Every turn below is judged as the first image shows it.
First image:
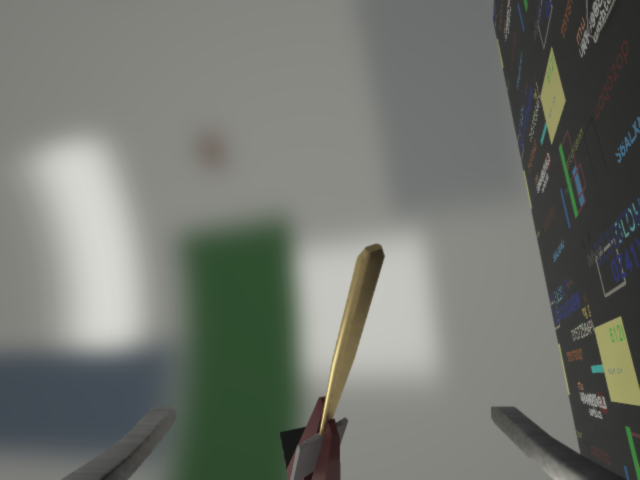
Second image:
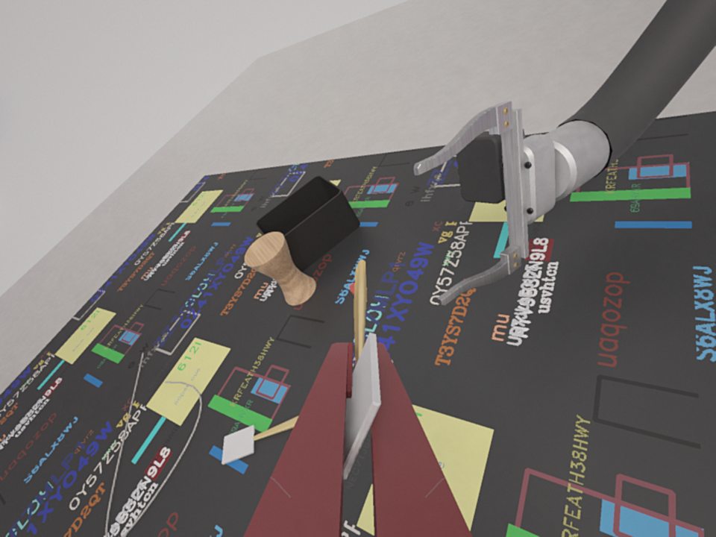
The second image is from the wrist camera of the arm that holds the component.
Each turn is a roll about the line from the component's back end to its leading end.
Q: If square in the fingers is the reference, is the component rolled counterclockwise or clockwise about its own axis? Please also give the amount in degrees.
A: counterclockwise, 20°
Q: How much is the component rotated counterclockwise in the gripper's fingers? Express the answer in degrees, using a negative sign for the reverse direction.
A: 20
